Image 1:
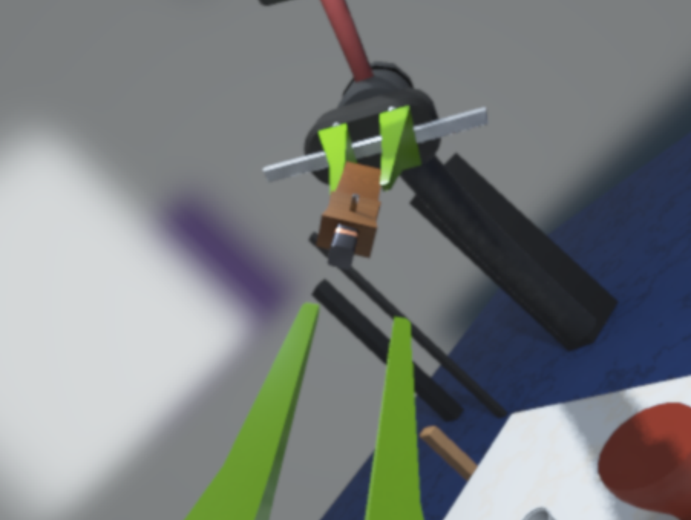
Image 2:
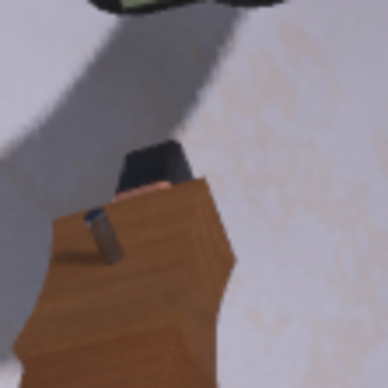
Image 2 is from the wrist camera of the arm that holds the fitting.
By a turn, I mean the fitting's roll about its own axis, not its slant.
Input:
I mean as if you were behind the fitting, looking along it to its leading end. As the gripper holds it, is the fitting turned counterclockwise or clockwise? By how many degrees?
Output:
Counterclockwise, 27°
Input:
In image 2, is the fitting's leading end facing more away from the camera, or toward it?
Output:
Away
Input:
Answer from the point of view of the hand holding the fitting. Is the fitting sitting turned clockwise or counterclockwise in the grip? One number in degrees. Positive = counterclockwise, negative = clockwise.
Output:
27
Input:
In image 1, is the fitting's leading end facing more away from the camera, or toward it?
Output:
Toward
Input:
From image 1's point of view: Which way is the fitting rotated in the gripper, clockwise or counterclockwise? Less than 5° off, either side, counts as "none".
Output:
Clockwise
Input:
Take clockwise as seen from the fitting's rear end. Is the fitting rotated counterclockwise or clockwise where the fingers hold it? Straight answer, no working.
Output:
Counterclockwise
